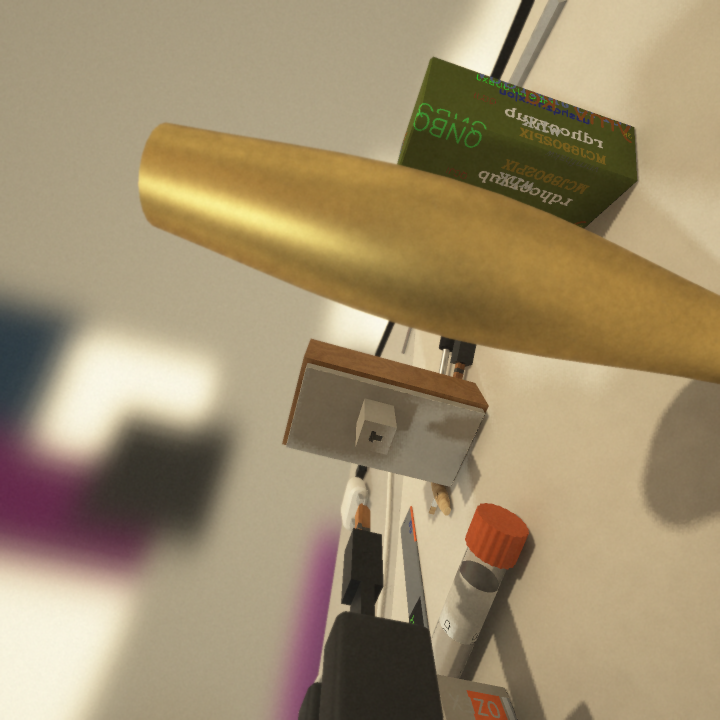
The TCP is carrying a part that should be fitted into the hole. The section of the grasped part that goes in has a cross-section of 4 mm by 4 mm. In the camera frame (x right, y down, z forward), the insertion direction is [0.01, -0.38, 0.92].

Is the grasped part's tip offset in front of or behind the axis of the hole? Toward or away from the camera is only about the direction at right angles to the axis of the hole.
behind
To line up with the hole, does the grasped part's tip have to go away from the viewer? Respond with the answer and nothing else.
no
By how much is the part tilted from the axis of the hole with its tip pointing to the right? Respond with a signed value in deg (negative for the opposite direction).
1
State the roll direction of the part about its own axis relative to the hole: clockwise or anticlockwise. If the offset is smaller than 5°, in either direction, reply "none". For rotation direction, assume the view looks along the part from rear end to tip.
none
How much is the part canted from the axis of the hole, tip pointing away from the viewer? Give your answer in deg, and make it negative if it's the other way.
-2
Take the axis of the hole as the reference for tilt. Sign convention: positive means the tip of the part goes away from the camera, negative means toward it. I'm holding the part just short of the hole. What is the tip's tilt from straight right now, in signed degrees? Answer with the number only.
-2
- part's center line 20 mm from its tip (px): (362, 563)
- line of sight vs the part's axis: 45°
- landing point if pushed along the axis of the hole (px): (363, 451)
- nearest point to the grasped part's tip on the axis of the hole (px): (378, 490)
